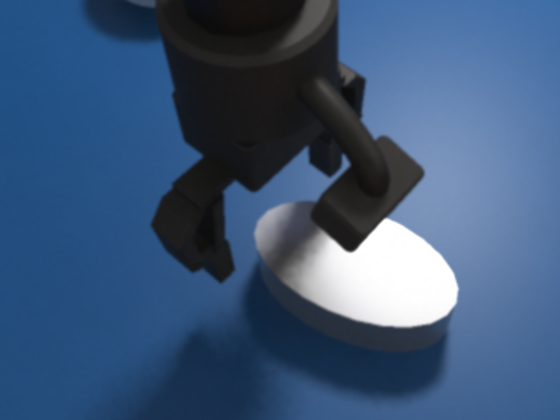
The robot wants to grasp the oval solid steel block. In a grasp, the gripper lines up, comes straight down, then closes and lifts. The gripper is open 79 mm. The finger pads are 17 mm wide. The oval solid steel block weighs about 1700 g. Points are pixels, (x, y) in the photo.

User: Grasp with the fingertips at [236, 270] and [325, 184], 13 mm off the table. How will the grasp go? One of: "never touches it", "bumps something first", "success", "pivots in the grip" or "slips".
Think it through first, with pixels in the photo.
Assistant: Way in: clear.
The fingers overlap it by 23 mm from their tips.
They meet a corner or a slope.
That's too steep for friction to hold.
Answer: slips
